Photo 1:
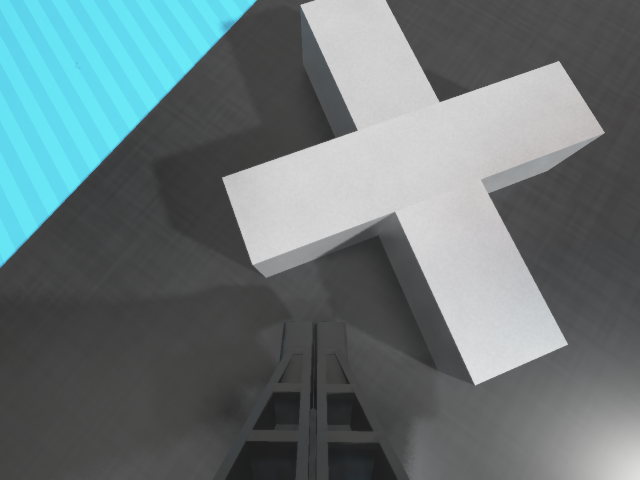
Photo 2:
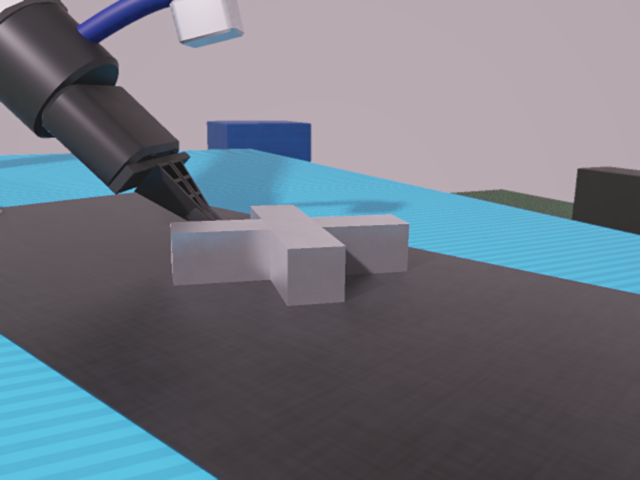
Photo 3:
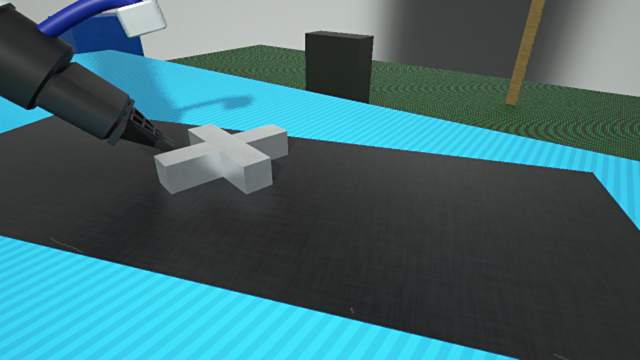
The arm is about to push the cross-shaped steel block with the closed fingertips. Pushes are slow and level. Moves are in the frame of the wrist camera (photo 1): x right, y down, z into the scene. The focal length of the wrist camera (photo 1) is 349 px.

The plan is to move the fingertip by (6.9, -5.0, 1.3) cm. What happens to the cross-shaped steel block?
It slides, and turns counterclockwise by about 45° (seen from above).
